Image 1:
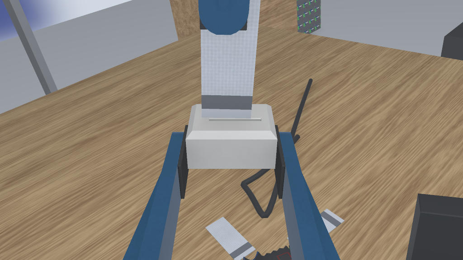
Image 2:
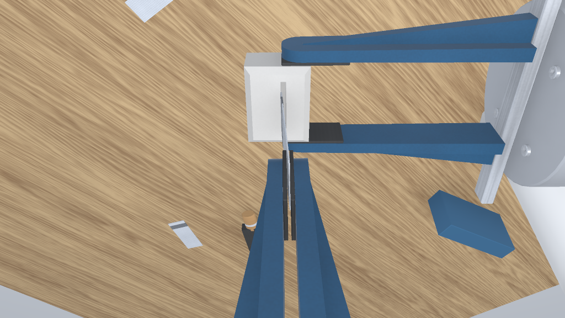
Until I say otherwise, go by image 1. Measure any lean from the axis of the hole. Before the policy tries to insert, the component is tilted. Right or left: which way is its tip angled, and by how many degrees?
Left, 2 degrees
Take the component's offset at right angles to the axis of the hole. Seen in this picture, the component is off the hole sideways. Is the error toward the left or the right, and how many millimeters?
Toward the left, 3.4 mm
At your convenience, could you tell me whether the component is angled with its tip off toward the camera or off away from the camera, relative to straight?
Away
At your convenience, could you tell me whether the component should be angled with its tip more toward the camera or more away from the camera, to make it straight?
Toward
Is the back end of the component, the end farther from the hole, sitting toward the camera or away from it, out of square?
Toward the camera
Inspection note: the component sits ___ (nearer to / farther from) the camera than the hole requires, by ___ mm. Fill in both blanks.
Farther from, 0.7 mm
